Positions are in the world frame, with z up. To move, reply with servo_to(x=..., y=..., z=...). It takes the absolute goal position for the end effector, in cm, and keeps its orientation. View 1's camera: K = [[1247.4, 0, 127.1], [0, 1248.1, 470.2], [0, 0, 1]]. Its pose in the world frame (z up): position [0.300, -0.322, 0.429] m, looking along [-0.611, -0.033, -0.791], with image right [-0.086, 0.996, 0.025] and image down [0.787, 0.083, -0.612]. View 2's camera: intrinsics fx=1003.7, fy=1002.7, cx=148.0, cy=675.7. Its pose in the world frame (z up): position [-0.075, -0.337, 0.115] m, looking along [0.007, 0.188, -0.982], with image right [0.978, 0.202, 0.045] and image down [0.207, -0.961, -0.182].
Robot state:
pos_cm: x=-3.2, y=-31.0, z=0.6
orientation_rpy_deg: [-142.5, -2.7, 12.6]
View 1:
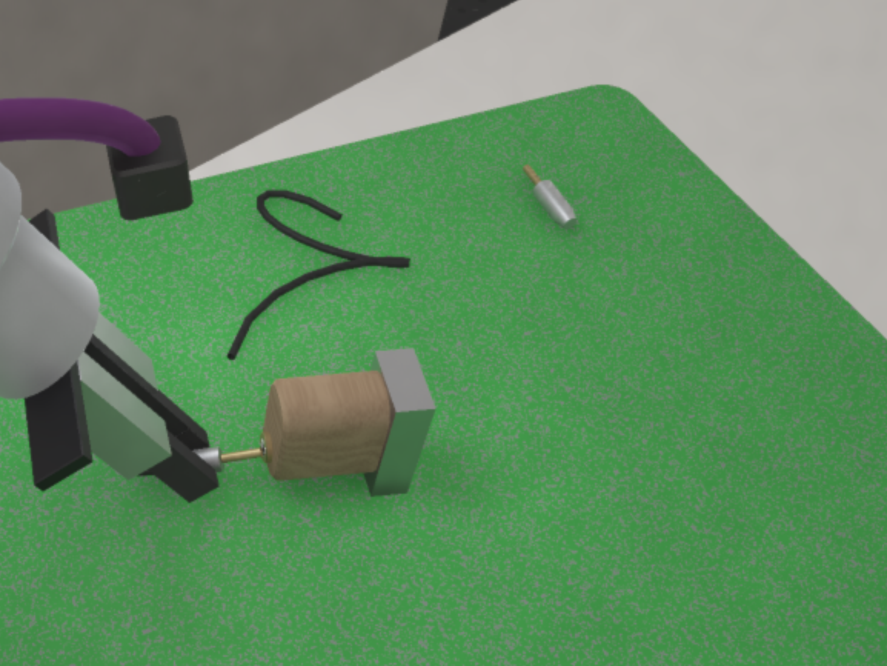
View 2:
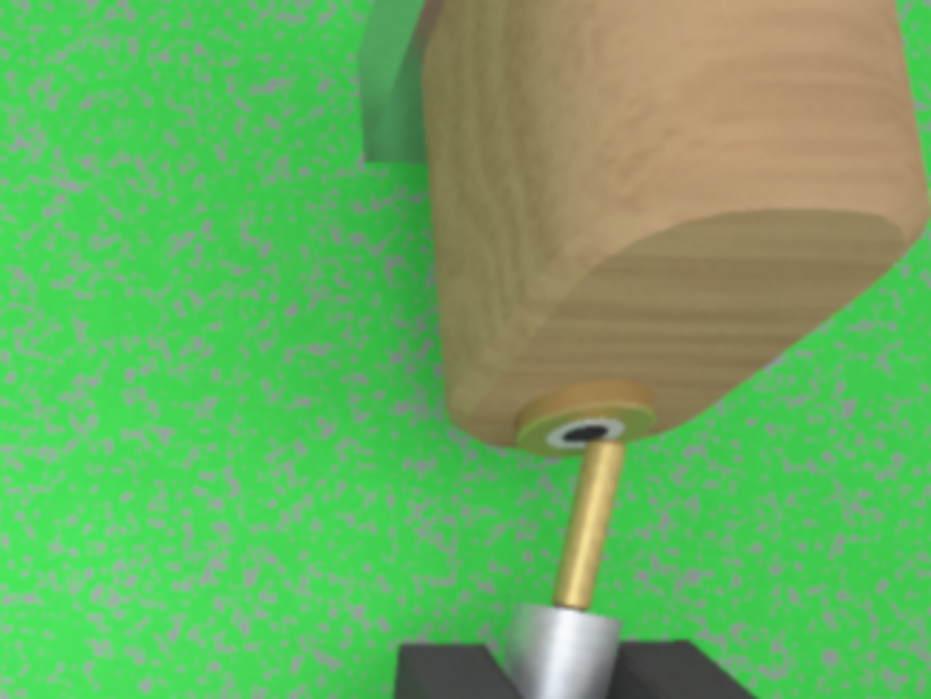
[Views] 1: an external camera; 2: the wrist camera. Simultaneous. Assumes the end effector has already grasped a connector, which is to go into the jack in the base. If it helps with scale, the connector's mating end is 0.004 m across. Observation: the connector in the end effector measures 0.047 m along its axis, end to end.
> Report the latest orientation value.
[-142.5, -2.7, 12.6]

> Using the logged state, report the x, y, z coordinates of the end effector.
x=-3.2, y=-31.0, z=0.6
